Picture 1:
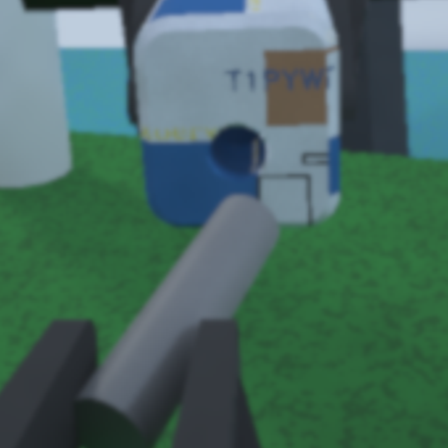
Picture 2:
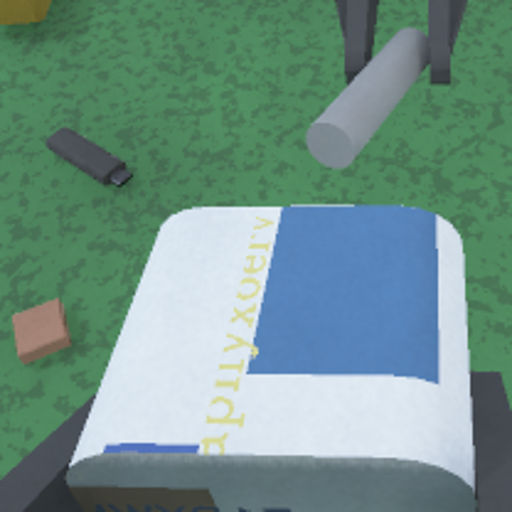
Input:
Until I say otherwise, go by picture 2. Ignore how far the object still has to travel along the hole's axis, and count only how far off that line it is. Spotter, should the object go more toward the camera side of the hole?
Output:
No
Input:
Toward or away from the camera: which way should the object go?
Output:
Away from the camera
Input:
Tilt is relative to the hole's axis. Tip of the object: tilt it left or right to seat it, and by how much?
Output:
Right by 22°
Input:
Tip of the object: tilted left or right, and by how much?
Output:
Left by 22°
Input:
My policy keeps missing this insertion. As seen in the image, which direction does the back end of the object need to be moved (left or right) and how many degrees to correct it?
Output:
Left, 22 degrees
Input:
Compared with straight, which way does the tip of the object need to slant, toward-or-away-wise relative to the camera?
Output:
Away from the camera
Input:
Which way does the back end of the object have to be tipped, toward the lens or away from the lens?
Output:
Toward the lens
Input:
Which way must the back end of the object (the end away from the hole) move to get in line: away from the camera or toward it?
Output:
Toward it
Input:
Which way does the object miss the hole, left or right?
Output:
left
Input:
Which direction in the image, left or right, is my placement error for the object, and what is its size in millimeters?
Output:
Left, 3 mm
